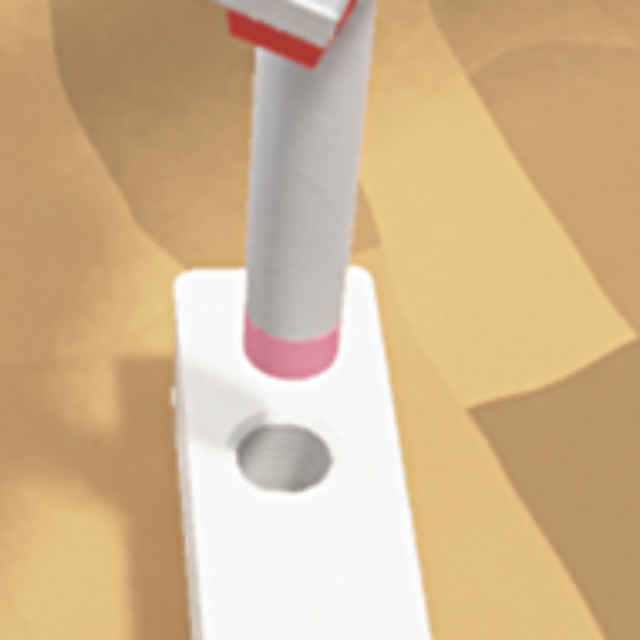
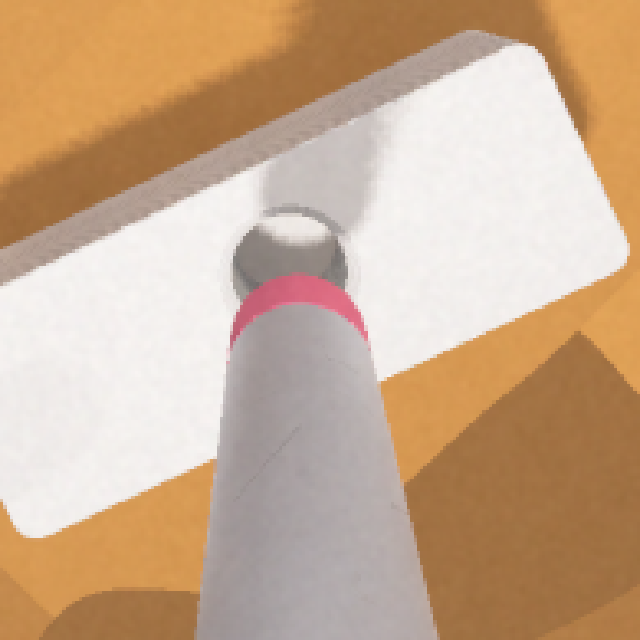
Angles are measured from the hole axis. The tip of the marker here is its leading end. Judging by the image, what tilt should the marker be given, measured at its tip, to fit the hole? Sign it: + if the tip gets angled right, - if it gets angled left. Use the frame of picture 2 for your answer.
-2°
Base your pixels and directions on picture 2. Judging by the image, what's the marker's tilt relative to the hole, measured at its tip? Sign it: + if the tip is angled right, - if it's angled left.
2°
